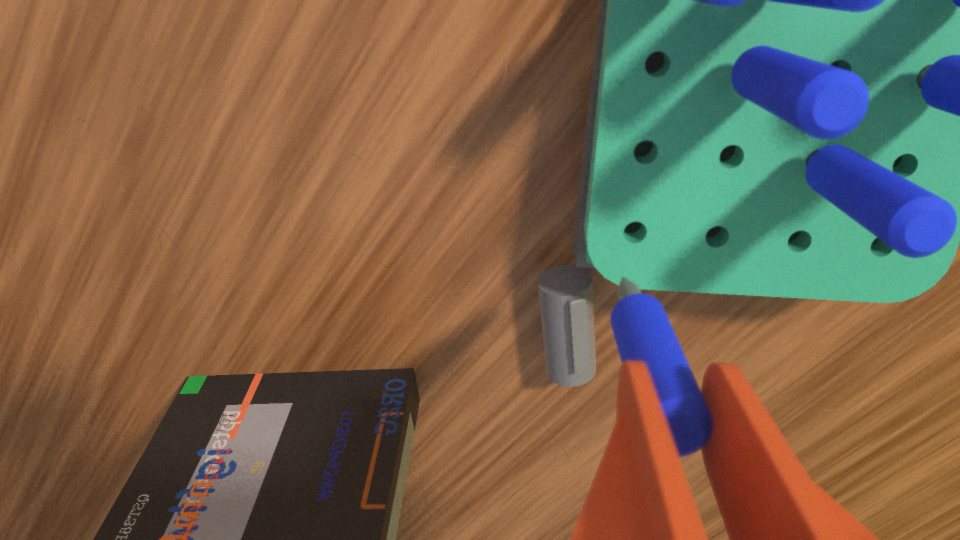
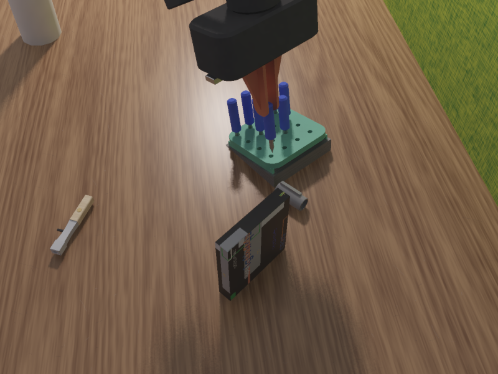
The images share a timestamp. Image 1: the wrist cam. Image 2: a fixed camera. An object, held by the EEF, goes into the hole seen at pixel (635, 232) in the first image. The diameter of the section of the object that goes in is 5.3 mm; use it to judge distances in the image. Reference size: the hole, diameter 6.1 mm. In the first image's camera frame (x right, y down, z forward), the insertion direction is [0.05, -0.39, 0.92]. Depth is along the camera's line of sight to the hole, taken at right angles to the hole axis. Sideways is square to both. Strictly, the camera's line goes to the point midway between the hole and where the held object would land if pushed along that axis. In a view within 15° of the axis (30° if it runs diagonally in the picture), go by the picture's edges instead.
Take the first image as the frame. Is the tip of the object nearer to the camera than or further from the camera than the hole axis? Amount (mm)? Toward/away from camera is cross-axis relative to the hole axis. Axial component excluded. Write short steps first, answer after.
The first image: tip at (623, 278), hole at (635, 232)
The second image: tip at (272, 152), hole at (271, 156)
Let g be the gap along the axis, d the offset away from the first image's camera, and s the offset to the right in the first image
s ≈ -7.0 mm
In the first image it looks 9.3 mm out along the axis: 0.37 g + 0.93 d + 0.05 s = 9.3
In the second image it looks 3.8 mm out along the axis: 0.79 g - 0.27 d + 0.55 s = 3.8
Solving: g = 11.6 mm, d = 5.7 mm
So: further, 5.7 mm

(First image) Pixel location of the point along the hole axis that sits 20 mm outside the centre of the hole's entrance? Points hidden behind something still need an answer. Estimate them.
(648, 261)

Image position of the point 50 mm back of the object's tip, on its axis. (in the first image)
(661, 384)

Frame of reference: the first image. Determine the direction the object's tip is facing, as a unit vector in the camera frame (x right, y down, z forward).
[0.04, -0.39, 0.92]

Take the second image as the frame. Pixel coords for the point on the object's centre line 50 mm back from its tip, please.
(268, 116)

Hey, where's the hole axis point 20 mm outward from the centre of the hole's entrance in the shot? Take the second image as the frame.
(269, 142)

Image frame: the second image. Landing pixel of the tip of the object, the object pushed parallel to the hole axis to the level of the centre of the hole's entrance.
(273, 160)

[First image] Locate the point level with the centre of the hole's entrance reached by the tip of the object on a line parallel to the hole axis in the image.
(617, 260)
